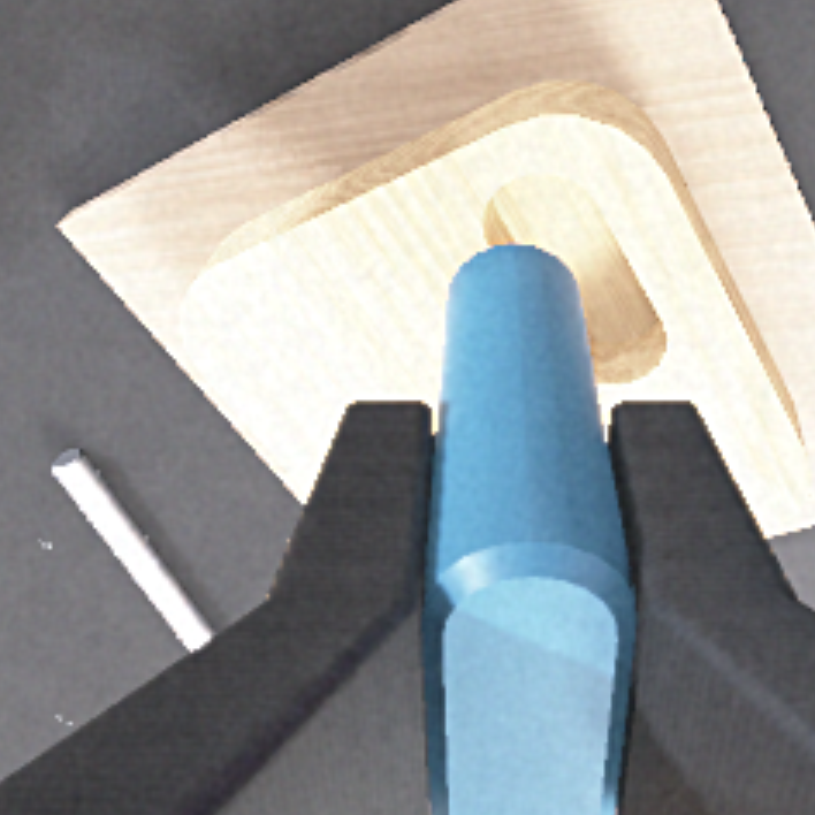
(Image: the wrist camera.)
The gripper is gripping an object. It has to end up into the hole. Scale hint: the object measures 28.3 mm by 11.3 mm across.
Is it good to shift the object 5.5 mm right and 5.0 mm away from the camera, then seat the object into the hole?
Not yet. Tilt the object's back end 7° left and 5° away from the camera, pivoting on its leading end. Roll it 29° counterclockwise, as seen from its back end. Then make that move, and push it straight in.
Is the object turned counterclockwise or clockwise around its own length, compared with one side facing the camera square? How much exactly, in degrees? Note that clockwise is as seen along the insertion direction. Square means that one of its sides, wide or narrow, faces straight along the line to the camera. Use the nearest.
Clockwise, 3°
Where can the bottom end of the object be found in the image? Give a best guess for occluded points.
(511, 378)
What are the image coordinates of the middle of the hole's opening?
(577, 286)
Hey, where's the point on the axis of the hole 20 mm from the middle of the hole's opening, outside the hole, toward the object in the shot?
(569, 402)
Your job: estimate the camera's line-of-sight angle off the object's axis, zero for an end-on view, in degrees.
35°
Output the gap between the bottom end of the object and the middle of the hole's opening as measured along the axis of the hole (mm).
23.4 mm
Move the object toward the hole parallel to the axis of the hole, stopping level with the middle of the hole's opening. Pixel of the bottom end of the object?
(532, 244)
